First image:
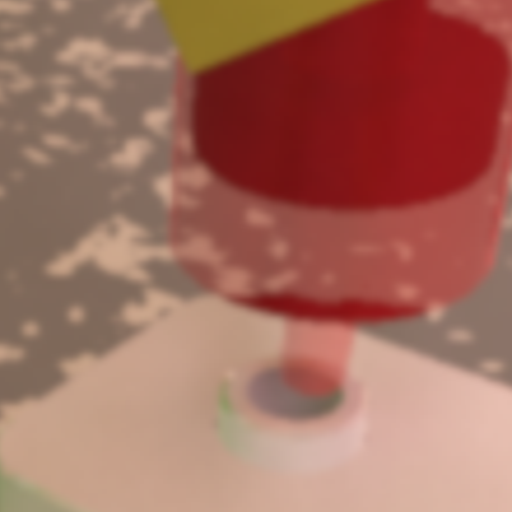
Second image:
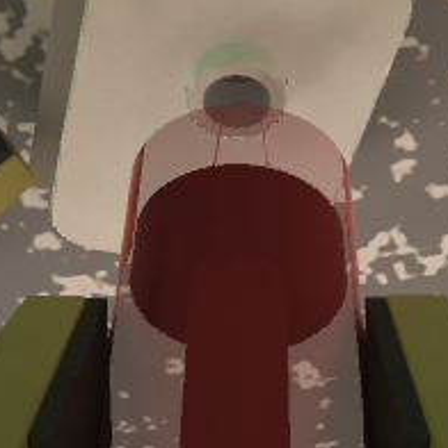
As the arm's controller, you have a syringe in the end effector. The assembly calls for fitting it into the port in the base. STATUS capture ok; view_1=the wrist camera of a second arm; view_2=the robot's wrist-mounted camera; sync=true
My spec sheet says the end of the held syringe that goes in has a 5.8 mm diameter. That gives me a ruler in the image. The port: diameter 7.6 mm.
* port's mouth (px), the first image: (294, 392)
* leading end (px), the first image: (313, 378)
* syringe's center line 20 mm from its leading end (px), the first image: (342, 123)
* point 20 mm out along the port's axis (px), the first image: (321, 141)
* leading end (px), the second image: (241, 117)
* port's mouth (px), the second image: (236, 102)
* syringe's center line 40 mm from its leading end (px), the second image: (235, 427)
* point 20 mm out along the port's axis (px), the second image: (234, 232)
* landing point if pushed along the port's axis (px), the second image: (241, 110)
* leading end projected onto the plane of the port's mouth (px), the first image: (311, 392)

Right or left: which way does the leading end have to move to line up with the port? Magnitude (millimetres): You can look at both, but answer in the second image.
left, 0.6 mm
